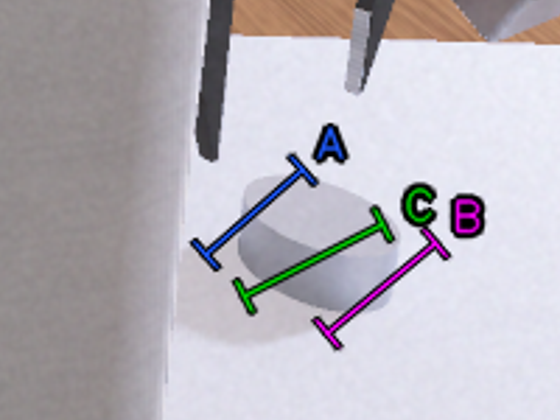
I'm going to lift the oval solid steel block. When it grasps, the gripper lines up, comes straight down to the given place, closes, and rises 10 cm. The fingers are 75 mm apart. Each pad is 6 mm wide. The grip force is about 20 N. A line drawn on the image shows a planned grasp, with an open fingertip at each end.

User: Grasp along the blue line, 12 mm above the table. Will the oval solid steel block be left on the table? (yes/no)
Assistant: yes
